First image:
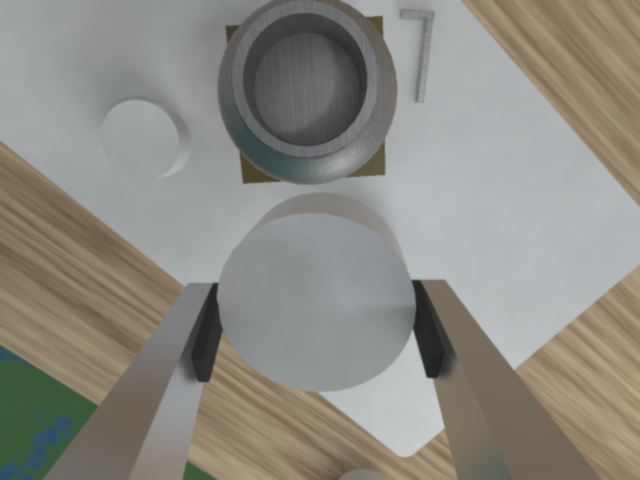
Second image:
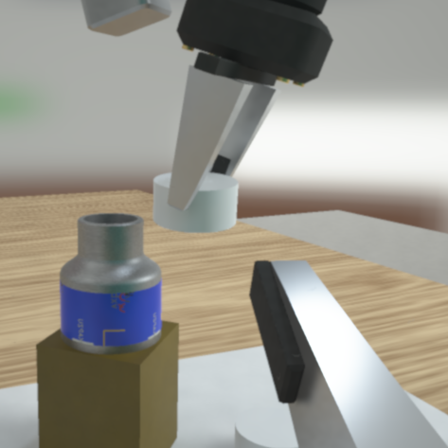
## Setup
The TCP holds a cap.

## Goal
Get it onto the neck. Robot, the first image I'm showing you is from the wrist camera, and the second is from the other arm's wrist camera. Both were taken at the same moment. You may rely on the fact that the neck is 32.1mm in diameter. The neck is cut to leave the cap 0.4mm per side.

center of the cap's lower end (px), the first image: (322, 271)
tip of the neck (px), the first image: (305, 82)
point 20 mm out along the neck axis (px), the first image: (302, 65)
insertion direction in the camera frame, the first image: [-0.01, -0.26, 0.97]
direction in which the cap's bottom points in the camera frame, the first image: [0.09, -0.31, 0.95]
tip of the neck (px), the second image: (110, 218)
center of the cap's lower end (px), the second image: (194, 220)
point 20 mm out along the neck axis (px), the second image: (110, 177)
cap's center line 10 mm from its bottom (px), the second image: (194, 199)
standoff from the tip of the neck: 2 mm
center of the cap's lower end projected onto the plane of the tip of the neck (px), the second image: (194, 224)
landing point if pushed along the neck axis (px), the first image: (322, 268)
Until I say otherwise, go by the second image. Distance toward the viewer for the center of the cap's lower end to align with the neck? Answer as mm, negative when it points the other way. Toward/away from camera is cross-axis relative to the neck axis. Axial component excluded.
-14
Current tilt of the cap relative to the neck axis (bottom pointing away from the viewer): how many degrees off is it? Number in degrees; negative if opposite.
+6.4
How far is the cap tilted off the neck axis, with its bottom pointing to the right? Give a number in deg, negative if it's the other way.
-0.5
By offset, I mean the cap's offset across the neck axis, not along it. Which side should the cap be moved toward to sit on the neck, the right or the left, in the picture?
left
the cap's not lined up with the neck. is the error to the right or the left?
to the right
